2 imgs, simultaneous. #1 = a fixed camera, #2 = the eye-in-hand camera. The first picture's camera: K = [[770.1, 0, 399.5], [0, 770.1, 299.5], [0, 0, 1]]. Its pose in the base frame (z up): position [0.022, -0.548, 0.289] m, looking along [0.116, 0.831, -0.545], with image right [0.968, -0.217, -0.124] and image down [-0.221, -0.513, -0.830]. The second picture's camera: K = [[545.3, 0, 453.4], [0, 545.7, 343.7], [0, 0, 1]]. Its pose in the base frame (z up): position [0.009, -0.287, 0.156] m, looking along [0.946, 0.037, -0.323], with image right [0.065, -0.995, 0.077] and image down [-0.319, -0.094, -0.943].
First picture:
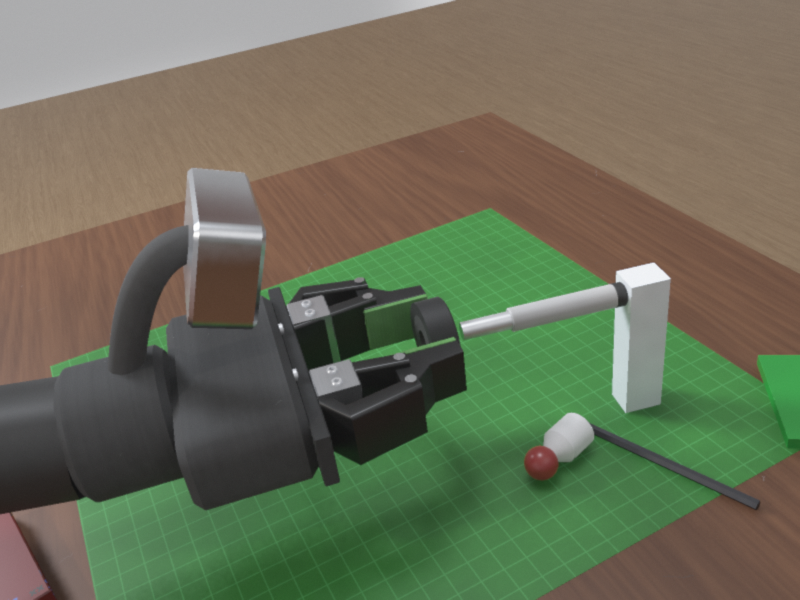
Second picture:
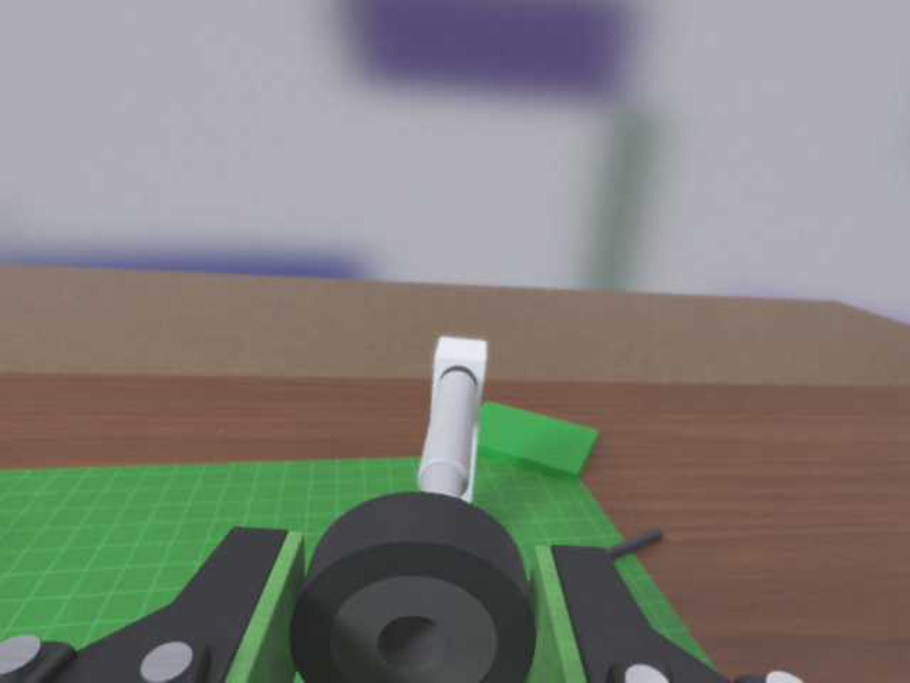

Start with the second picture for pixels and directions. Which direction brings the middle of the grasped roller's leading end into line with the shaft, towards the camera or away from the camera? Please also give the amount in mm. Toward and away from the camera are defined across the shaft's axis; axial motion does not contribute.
Towards, 1 mm
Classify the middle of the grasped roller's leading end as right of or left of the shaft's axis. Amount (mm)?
Left, 2 mm
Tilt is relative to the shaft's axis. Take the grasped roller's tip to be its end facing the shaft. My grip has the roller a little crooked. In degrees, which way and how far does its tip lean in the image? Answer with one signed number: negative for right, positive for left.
4°
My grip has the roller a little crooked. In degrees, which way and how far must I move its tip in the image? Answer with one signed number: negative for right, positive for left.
-4°
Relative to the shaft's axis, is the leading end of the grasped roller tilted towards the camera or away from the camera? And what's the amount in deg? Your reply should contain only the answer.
Away, 1 deg
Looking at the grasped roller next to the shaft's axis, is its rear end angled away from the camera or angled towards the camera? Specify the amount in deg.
Towards, 1 deg
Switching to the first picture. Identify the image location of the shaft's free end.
(461, 331)
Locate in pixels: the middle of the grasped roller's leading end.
(448, 333)
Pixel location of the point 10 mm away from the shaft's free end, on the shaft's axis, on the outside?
(439, 336)
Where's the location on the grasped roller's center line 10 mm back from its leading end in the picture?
(427, 339)
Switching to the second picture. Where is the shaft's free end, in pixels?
(432, 554)
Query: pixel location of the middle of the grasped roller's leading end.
(417, 580)
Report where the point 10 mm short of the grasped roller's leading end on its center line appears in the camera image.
(414, 632)
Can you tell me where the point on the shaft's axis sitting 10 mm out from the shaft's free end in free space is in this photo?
(425, 600)
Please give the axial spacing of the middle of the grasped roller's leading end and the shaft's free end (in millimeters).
5 mm
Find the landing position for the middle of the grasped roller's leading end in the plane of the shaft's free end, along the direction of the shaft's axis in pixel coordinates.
(421, 557)
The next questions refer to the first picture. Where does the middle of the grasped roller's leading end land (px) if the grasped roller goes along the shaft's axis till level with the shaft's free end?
(460, 330)
